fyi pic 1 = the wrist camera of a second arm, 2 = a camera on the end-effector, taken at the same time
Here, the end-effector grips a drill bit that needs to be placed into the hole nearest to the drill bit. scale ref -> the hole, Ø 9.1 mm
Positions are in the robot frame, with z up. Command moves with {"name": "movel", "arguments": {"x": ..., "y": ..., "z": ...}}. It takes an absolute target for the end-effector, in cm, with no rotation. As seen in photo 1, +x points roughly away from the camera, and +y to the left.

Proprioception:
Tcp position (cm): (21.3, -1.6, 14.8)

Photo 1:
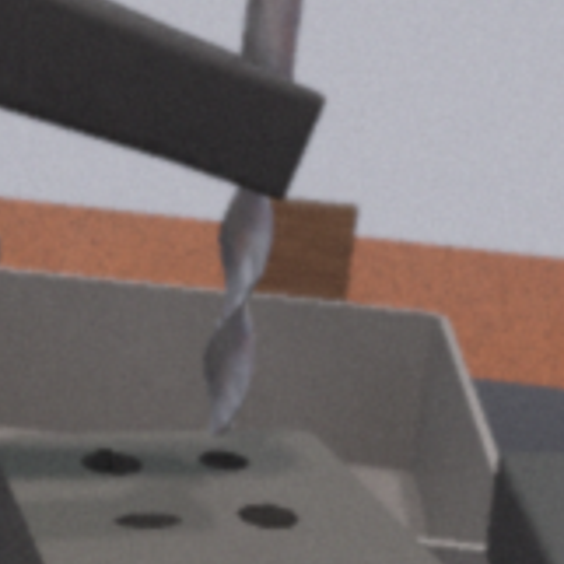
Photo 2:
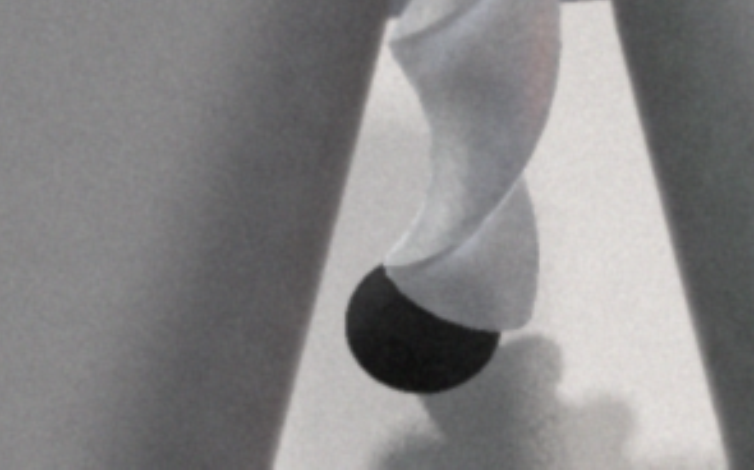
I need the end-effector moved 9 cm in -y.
{"name": "movel", "arguments": {"x": 21.3, "y": -10.6, "z": 14.8}}
